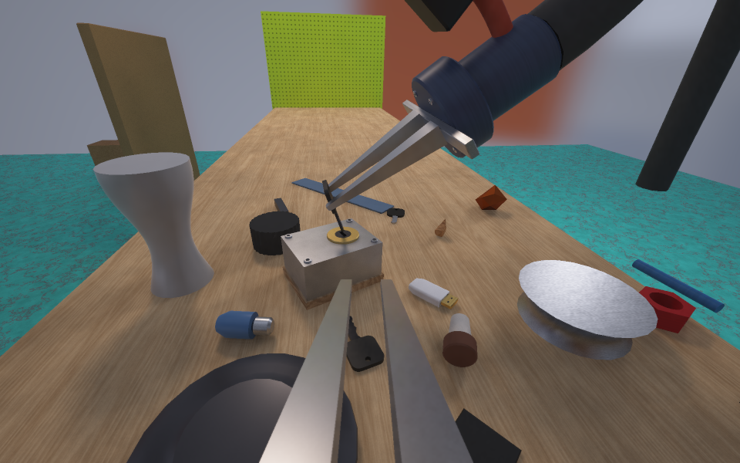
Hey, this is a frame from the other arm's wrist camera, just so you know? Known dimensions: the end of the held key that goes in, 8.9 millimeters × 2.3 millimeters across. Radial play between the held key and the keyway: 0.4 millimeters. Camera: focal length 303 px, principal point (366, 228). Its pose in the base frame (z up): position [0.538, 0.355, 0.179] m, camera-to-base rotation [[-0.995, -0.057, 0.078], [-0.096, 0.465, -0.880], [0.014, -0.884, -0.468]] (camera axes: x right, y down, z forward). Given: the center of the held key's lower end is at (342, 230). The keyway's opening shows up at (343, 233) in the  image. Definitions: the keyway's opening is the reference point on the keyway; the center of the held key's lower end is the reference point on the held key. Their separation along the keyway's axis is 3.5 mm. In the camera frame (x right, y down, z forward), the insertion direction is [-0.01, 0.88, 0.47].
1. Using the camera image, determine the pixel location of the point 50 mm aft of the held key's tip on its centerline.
(324, 185)
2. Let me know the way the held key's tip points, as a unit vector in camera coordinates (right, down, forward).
[0.24, 0.73, 0.63]
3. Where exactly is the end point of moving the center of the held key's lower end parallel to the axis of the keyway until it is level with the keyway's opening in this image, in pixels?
(343, 233)
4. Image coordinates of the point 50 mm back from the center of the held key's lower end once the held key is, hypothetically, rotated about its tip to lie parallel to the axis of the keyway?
(341, 177)
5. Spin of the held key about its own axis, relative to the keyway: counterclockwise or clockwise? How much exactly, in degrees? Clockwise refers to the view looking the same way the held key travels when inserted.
Can't tell exactly from this view: probably between 34 degrees clockwise and 14 degrees counterclockwise. I'd look again from closer, or from another side.
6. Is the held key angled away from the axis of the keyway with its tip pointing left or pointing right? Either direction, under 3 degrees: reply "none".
Right
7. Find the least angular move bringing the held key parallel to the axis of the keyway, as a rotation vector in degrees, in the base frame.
[14, -14, 0]
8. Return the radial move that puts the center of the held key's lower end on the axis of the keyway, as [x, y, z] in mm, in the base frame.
[0.0, 0.1, 0.0]
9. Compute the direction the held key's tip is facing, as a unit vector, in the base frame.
[-0.23, -0.24, -0.94]
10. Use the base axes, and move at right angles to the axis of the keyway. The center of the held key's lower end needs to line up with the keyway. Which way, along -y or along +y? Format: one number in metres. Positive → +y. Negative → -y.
0.000
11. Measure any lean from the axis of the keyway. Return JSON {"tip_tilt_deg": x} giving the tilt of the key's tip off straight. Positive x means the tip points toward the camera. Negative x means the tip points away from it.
{"tip_tilt_deg": -12}
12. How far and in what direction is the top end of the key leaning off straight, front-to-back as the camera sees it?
12° toward the camera
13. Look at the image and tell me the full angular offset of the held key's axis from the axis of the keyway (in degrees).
19 degrees
